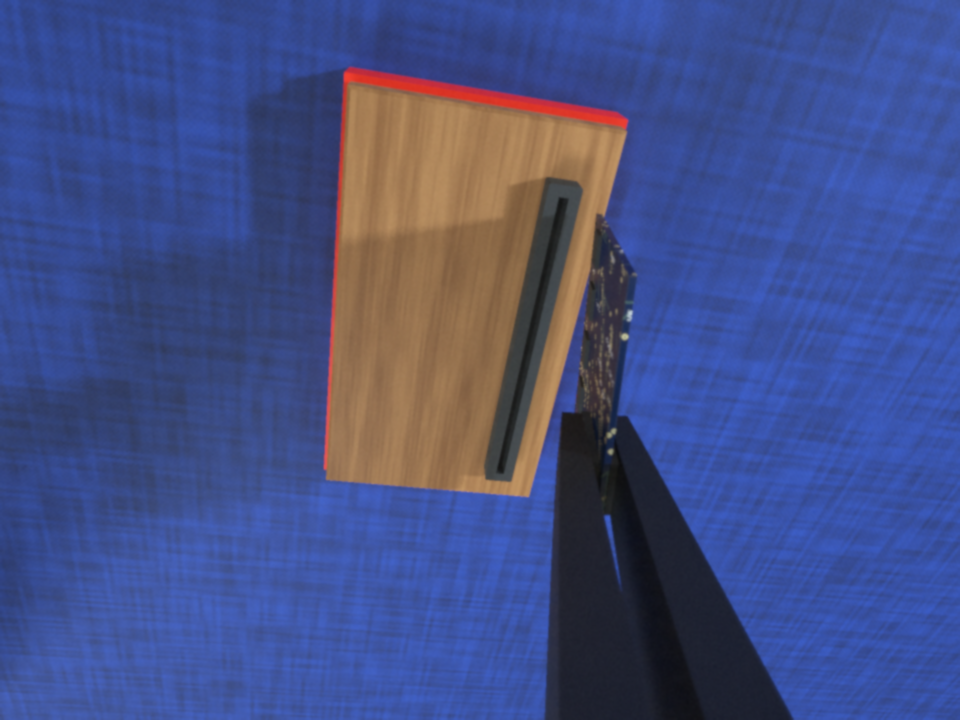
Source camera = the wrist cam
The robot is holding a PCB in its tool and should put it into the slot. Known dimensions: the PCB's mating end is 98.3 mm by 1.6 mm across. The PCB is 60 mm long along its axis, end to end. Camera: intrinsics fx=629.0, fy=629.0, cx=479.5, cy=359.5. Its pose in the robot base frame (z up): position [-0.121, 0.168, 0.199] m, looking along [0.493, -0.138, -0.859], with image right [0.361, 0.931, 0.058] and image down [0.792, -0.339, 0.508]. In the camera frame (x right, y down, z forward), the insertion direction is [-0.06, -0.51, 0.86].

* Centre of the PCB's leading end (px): (580,376)
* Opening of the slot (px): (527,352)
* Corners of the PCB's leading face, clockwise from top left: (595,222), (600,223), (569,503), (564,502)
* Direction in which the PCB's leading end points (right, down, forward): [0.07, -0.40, 0.91]
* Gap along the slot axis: 11.0 mm
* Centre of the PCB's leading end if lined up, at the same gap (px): (532,371)
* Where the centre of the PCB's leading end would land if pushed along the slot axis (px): (574,358)
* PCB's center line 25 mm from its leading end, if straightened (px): (598,426)
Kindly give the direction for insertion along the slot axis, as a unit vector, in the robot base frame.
[0.00, 0.00, -1.00]
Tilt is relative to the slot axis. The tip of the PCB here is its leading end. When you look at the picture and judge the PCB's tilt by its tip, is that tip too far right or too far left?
The tip is too far right.
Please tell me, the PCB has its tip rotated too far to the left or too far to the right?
Too far to the right.
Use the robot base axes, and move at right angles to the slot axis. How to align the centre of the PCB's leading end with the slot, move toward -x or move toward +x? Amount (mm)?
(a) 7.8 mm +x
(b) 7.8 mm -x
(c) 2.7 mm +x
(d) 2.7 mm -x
b
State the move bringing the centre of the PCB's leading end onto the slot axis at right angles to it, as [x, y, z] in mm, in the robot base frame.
[-7.8, -12.9, 0.0]
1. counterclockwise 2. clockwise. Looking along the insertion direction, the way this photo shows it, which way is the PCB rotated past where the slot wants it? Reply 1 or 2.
1
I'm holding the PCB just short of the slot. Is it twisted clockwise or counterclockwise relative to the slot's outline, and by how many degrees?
Counterclockwise, 7 degrees.
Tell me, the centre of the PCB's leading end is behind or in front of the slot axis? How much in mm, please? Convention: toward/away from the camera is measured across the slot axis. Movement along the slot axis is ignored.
7.0 mm behind
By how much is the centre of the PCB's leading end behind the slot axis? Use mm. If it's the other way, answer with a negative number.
7.0
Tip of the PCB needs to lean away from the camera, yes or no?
No
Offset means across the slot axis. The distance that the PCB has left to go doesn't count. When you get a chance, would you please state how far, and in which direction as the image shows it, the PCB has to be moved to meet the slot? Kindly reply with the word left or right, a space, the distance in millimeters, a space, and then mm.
left 13.3 mm
